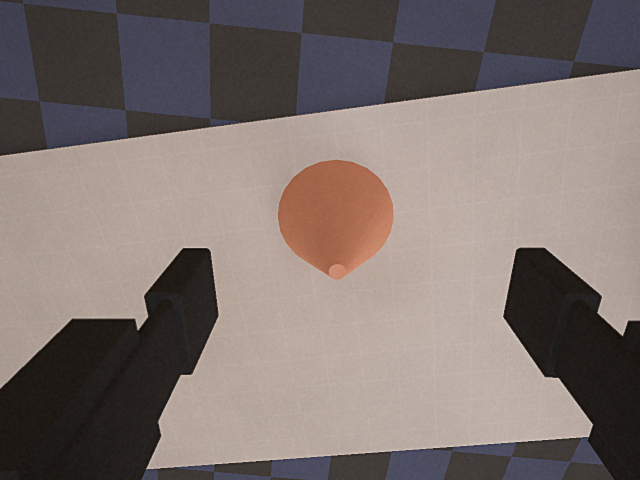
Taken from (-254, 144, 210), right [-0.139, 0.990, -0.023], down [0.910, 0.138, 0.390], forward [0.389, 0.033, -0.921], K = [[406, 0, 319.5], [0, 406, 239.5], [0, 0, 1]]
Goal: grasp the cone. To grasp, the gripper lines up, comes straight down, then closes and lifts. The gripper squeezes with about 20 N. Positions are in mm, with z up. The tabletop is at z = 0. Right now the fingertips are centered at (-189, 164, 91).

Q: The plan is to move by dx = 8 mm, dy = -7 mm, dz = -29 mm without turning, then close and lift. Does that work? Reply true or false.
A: true
